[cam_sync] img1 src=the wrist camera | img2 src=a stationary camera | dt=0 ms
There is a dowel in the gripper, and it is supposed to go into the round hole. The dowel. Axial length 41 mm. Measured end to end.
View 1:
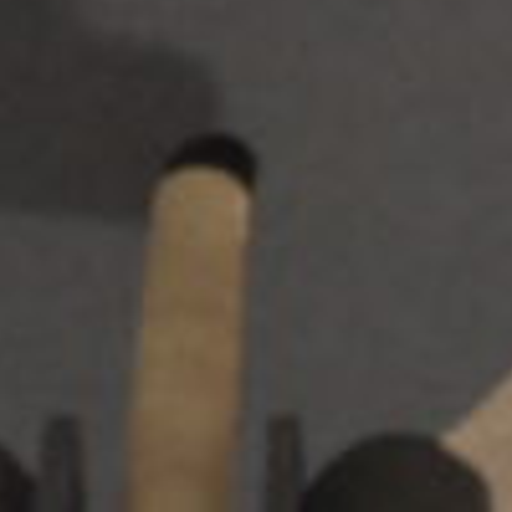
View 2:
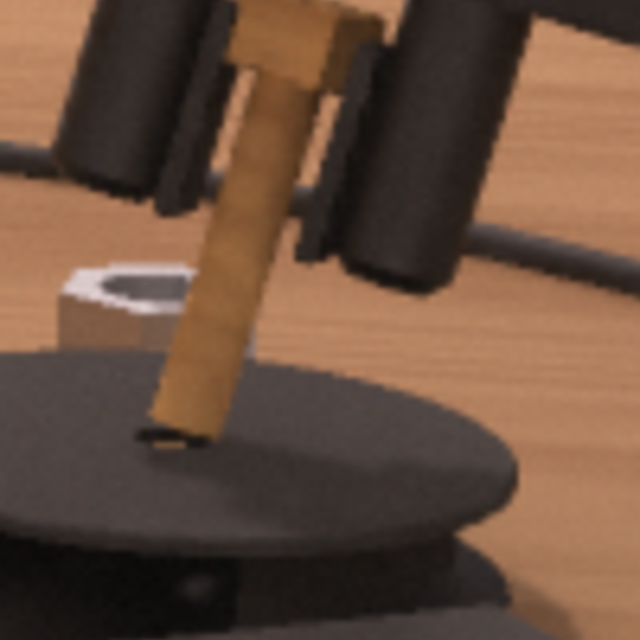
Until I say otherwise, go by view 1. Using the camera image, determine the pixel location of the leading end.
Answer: (200, 202)
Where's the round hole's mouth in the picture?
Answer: (209, 176)
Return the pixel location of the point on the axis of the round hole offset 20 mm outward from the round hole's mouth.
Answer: (254, 426)
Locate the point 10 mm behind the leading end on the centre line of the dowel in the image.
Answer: (188, 343)
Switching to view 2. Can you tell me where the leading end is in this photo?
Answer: (185, 425)
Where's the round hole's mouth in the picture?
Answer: (172, 438)
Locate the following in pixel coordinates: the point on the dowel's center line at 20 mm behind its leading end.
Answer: (249, 215)
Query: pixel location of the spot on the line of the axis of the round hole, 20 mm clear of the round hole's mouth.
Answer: (183, 222)
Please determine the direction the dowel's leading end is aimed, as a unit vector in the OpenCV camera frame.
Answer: [-0.28, 0.96, 0.06]
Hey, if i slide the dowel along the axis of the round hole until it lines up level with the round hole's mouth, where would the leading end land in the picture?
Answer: (184, 436)
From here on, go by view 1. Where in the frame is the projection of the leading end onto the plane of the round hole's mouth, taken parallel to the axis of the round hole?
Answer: (198, 191)
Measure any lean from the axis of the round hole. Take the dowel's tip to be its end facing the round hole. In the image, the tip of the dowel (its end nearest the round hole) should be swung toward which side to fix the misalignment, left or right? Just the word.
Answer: left
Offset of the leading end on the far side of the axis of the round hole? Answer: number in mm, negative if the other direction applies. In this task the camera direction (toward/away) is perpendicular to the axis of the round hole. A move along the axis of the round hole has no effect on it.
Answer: 1
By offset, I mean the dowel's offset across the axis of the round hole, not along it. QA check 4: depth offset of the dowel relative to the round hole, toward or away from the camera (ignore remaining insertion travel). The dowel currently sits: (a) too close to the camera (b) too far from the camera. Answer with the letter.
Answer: b
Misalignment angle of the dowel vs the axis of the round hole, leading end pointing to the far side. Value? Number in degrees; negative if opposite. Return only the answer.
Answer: -8
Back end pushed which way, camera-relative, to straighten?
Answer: Toward the camera.
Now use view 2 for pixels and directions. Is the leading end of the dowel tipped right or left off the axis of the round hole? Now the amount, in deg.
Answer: 14 deg left
